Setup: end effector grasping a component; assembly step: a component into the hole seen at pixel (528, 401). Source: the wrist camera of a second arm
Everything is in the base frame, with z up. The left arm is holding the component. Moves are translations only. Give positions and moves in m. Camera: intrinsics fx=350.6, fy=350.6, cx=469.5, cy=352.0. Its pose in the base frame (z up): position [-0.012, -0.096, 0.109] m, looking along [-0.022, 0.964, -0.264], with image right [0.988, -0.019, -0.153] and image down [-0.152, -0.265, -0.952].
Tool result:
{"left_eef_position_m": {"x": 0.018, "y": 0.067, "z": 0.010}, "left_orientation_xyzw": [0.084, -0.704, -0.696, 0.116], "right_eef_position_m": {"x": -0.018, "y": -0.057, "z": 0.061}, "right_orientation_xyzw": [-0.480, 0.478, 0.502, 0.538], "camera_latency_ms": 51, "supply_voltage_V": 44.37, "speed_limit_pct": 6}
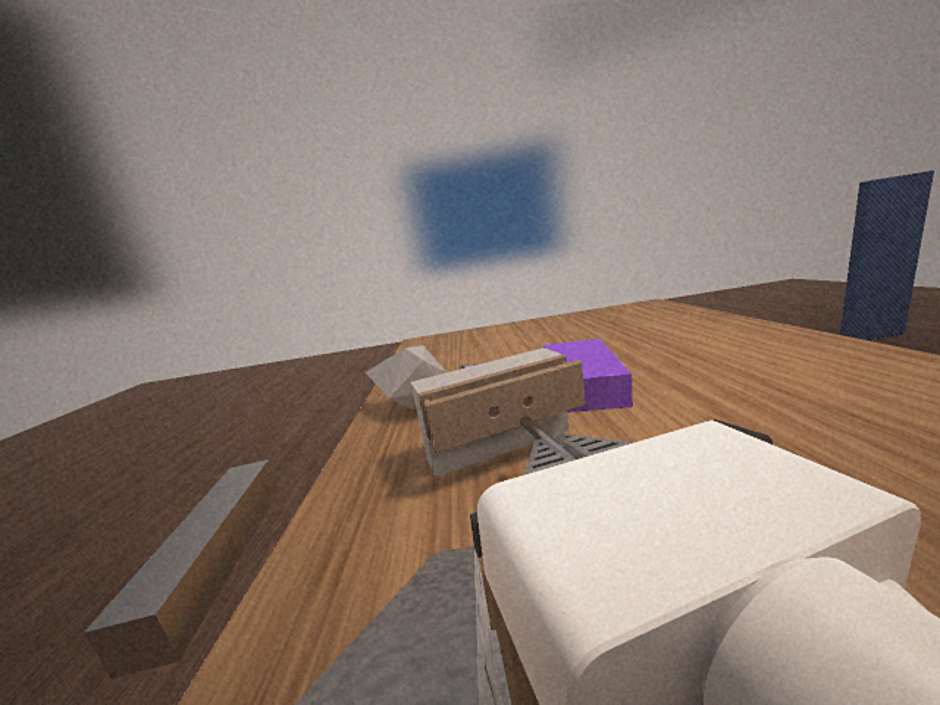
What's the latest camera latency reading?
51 ms

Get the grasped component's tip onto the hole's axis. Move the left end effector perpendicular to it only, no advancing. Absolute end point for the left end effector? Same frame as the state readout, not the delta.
{"x": 0.025, "y": 0.069, "z": 0.017}

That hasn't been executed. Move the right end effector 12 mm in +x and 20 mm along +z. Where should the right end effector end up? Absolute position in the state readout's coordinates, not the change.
{"x": -0.006, "y": -0.057, "z": 0.081}
